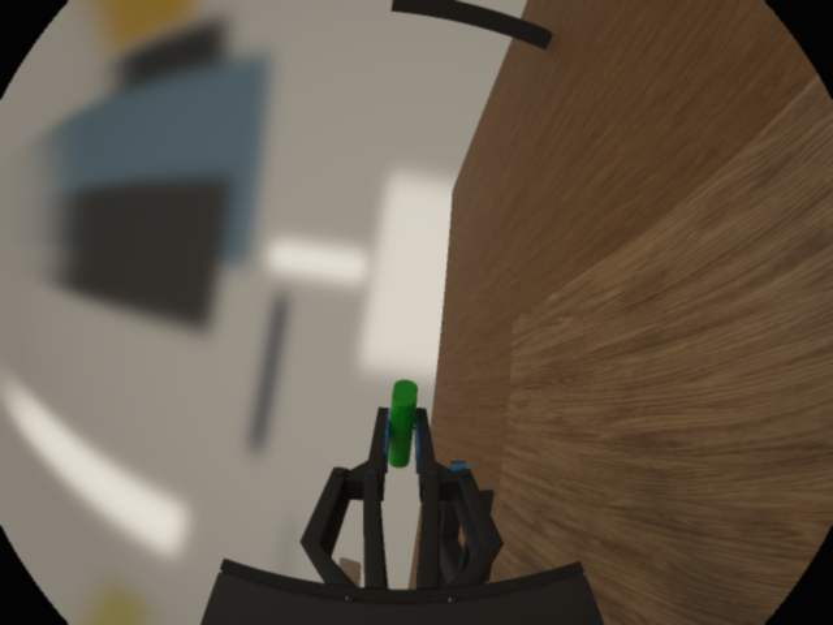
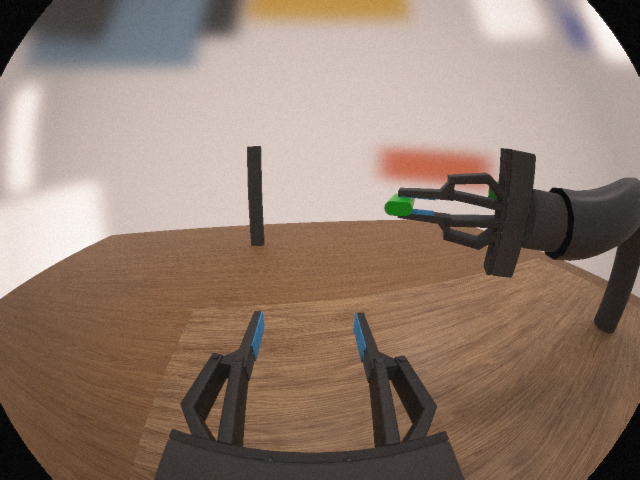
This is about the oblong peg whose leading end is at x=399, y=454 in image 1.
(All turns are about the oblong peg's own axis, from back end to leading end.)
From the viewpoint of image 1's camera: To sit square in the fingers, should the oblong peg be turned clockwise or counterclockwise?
Counterclockwise
